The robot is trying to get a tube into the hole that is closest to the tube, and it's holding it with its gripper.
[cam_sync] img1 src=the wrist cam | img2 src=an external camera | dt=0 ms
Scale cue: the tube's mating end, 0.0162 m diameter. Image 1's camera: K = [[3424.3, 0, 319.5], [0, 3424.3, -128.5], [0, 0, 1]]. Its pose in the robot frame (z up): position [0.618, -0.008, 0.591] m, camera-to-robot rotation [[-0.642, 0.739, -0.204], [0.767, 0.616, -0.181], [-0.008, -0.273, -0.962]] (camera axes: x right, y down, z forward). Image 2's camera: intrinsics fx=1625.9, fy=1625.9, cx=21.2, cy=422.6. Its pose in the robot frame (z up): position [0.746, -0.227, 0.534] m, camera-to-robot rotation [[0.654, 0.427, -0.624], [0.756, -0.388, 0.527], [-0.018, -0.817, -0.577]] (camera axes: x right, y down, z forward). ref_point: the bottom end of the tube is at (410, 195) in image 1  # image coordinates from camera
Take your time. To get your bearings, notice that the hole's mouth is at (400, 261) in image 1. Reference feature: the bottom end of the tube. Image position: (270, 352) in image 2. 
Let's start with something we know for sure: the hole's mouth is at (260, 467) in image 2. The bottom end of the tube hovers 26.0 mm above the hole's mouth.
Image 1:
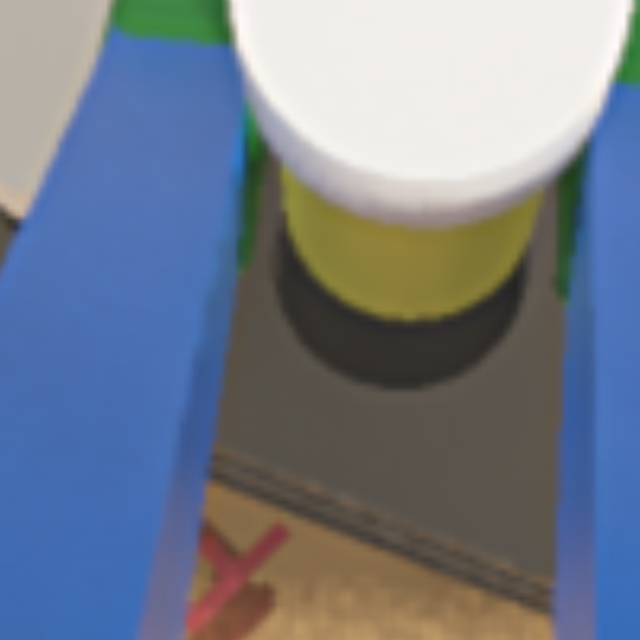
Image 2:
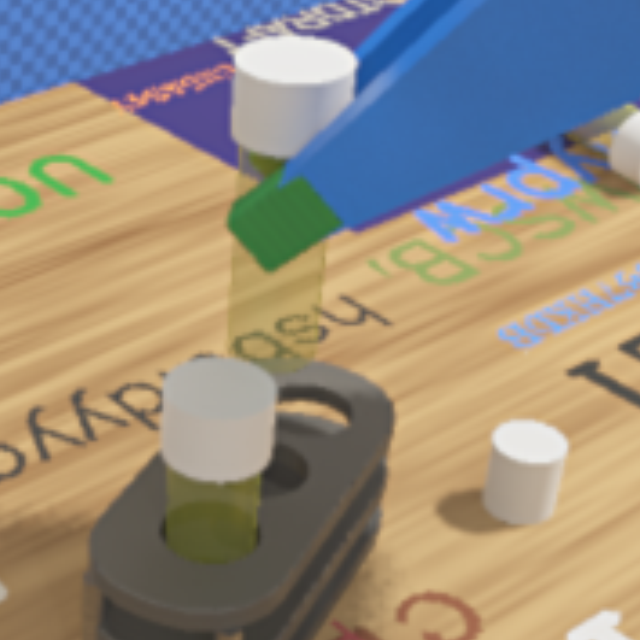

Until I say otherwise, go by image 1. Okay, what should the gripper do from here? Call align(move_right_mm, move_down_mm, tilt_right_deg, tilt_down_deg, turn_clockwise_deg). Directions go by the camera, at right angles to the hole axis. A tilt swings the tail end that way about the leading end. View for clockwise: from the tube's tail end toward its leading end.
align(-0.3, 0.0, 0, 0, 0)
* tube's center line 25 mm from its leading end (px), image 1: (418, 116)
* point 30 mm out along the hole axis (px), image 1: (407, 184)
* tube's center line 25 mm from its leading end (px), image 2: (280, 231)
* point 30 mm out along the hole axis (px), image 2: (272, 335)
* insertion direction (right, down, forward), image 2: [0.02, 0.82, 0.58]
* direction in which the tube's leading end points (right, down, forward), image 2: [0.02, 0.82, 0.58]
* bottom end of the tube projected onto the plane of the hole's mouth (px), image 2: (261, 466)
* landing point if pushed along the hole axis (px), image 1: (404, 262)

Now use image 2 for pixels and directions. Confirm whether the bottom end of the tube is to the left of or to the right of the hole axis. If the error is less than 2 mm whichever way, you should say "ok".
ok
